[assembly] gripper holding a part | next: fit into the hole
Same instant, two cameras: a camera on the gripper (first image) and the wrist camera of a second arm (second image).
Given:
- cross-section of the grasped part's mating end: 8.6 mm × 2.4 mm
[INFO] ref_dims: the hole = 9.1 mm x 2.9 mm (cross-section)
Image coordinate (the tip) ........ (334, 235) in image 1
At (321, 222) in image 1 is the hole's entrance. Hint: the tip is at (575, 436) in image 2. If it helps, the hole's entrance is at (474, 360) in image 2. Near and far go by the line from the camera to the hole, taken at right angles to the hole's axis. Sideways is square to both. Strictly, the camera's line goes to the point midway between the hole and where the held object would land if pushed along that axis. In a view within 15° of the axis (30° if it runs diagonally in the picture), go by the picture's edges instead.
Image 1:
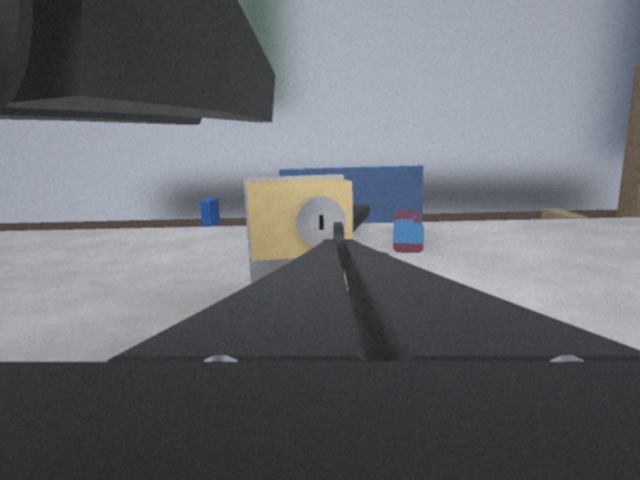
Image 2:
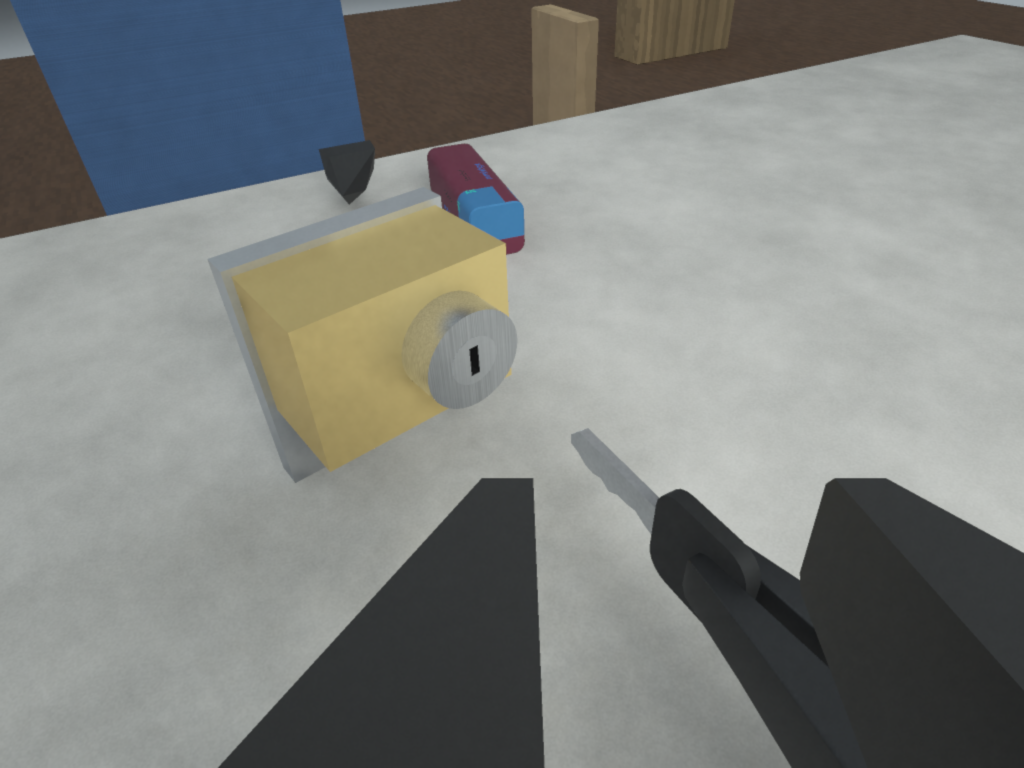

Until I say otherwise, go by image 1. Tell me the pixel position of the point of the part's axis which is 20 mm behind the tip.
(336, 243)
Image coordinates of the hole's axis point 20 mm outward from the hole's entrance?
(327, 228)
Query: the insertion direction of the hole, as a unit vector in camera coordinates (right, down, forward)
[-0.17, -0.20, 0.96]
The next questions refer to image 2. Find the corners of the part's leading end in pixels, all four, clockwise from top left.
(571, 434), (580, 430), (579, 438), (570, 442)
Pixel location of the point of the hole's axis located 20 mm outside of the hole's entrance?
(523, 397)
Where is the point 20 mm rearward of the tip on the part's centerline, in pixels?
(629, 491)
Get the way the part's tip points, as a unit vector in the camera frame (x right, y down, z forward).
[-0.50, -0.51, 0.69]
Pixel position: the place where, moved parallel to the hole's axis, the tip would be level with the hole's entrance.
(474, 360)
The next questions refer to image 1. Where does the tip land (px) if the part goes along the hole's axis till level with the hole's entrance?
(321, 222)
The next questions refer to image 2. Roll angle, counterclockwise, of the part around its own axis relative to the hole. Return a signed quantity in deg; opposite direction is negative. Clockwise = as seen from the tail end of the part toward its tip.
-1.7
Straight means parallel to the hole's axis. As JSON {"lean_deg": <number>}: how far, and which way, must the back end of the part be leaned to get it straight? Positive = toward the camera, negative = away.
{"lean_deg": -6.9}
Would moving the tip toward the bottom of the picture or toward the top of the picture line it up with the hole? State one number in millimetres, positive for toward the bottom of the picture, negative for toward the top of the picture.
0.0
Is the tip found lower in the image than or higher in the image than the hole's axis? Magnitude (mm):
0.0 mm
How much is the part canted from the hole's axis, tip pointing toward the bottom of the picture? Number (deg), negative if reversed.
-6.8
